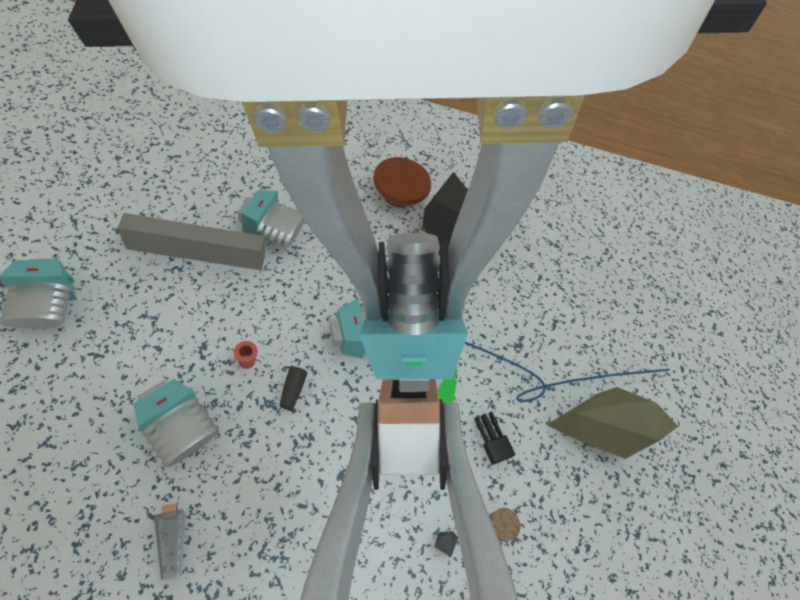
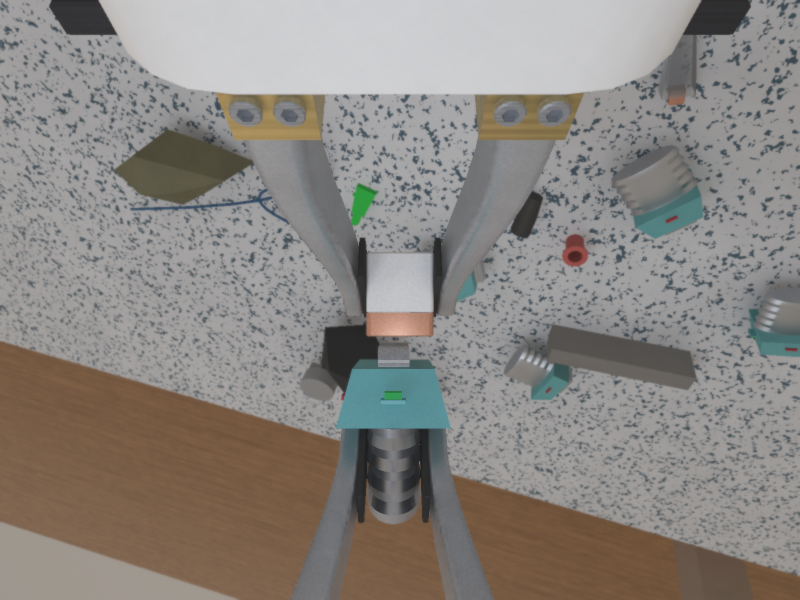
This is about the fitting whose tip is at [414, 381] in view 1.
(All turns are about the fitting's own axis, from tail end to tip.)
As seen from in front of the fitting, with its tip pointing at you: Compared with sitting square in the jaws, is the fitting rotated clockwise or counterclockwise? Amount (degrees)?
0 degrees

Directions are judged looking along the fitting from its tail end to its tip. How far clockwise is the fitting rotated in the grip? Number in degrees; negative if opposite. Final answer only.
0
